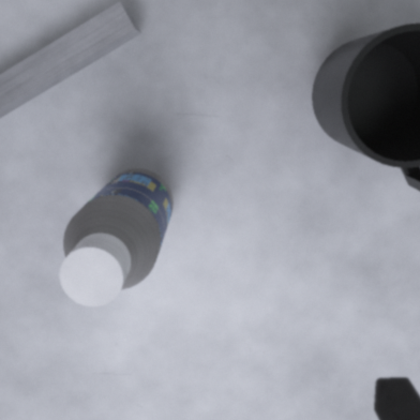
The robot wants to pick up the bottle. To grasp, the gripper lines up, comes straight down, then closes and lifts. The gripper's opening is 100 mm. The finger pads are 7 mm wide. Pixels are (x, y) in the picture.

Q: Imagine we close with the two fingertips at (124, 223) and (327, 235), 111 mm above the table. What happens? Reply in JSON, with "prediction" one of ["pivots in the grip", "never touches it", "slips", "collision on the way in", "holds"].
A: {"prediction": "collision on the way in"}
